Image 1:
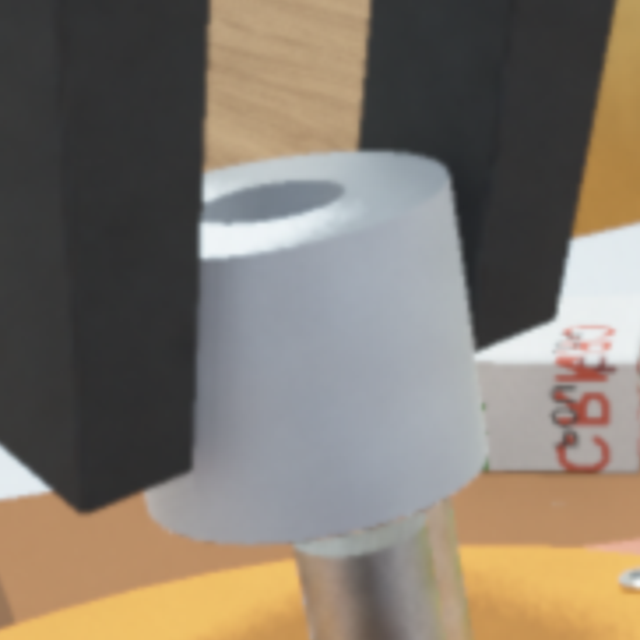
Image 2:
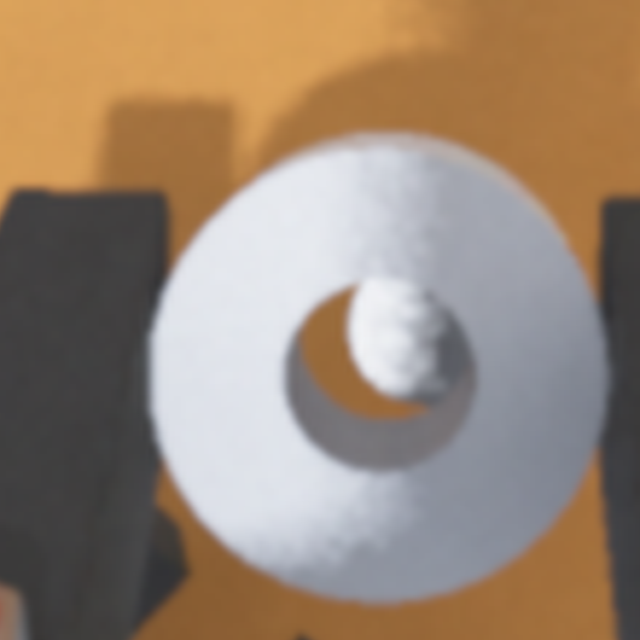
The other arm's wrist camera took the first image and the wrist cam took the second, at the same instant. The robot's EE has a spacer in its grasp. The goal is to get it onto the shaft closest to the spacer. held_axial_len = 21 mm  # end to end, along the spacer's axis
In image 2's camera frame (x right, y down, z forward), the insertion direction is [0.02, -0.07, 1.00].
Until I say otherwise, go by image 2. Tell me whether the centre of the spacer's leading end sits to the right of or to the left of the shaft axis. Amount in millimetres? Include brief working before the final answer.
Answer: Leading end at (386, 334), shaft at (431, 327)
Gap along the axis ≈ 5.1 mm
Pushed straight on, it lands at (388, 325)
Its miss has a component of 42.7 px to the left
Scale that way ≈ 15.32 px/mm
Offset = 42.7 / 15.32 = 2.8 mm
So: Left, 2.8 mm

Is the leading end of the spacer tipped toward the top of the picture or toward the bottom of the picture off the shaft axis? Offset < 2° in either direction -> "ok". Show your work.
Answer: Leading end at (386, 334)
20 mm back along its center line: (379, 375)
If it were straight, that would be at (376, 375)
The difference has a component of 0.0 px toward the bottom of the picture
At about 17.61 px/mm, that's 0.0 / 17.61 = 0.0 mm
Its tail end leans asin(0.0 / 20) = 0° that way
So: ok

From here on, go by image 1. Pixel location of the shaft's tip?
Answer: (358, 528)

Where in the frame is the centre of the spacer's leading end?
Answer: (318, 477)

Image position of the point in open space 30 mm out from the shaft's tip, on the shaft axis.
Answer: (287, 133)

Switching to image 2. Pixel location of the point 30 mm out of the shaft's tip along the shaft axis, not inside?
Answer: (424, 388)

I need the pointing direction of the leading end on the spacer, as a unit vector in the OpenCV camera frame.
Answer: [0.01, -0.07, 1.00]

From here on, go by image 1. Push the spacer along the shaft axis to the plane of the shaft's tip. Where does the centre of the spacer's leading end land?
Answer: (330, 541)
